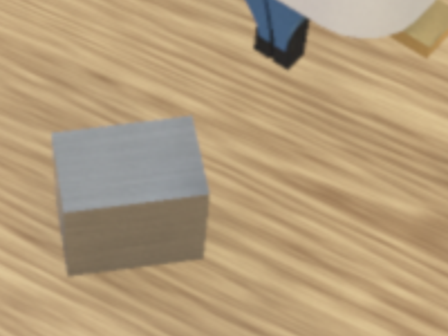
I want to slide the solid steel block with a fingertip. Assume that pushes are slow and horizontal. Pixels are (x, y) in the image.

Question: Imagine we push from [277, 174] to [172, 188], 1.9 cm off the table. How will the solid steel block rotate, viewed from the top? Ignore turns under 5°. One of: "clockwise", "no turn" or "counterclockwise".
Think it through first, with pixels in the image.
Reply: In the image, it goes mostly left.
The center of mass is at [129, 197].
The push's line passes through the center of mass.
Pushing left, through the center of mass, slides it with almost no turn.
Answer: no turn
